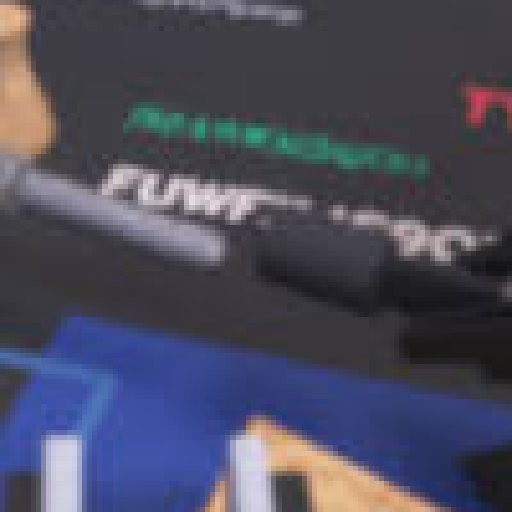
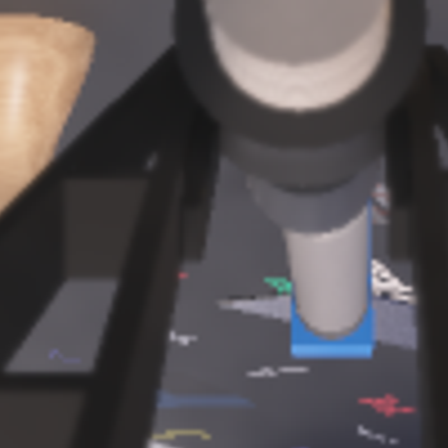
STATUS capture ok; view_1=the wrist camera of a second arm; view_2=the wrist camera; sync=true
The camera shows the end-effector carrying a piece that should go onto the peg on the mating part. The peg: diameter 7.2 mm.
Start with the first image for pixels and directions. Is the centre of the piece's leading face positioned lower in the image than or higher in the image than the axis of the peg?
Higher
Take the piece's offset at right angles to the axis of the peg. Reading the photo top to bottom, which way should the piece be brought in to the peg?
Toward the bottom
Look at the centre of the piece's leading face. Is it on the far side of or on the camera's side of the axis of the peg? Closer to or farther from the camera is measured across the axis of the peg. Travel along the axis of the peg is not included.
Camera's side
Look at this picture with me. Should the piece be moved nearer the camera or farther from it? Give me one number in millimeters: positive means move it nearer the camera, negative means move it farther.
-4.3 mm
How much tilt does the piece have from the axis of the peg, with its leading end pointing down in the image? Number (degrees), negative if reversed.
0
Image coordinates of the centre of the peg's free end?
(224, 259)
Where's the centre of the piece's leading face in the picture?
(274, 240)
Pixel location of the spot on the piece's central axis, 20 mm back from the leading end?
(397, 282)
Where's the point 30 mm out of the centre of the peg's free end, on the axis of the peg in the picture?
(403, 322)
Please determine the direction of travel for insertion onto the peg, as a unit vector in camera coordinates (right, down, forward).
[-0.85, -0.29, 0.44]
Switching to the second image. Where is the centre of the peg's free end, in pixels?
(318, 109)
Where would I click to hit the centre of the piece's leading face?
(313, 163)
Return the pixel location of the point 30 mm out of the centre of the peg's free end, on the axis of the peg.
(312, 26)
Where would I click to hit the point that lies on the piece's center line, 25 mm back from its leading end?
(307, 98)
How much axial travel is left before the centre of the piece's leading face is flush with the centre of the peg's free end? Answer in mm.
8.3 mm
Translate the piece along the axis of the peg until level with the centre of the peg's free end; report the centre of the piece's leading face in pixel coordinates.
(314, 181)
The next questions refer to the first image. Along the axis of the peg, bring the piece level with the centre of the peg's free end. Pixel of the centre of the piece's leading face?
(226, 223)
